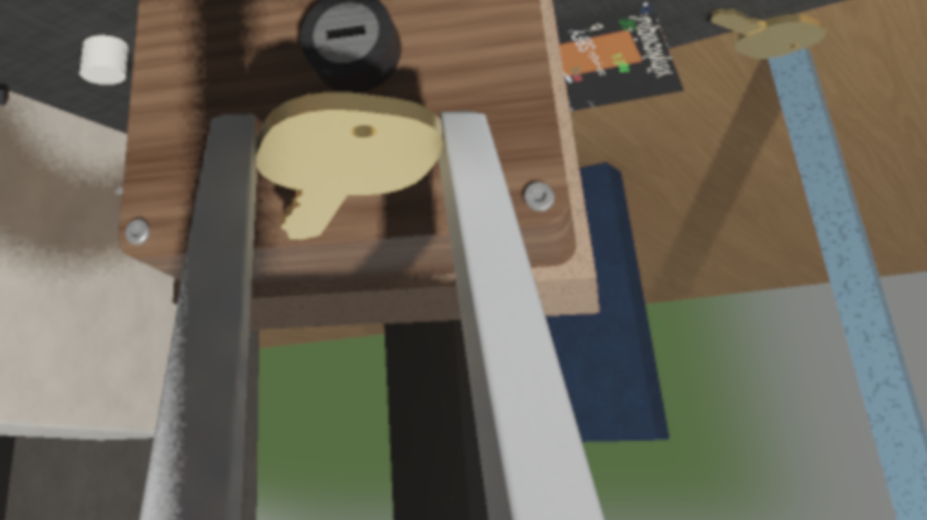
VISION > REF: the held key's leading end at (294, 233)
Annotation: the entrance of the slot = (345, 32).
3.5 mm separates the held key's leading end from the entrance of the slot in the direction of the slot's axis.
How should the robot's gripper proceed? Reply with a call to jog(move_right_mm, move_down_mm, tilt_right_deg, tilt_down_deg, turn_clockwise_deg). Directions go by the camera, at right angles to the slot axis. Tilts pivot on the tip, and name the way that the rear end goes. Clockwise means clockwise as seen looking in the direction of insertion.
jog(10.6, -43.3, -31, 7, 0)
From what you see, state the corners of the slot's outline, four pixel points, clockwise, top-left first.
(326, 30), (365, 24), (365, 34), (326, 40)
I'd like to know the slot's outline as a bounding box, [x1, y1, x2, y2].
[326, 24, 365, 40]
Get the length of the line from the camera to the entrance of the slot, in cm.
18.8 cm
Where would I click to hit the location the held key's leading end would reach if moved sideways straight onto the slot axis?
(341, 25)
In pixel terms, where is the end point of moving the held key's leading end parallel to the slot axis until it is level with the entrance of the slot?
(300, 238)
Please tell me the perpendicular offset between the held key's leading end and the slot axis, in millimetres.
44.6 mm
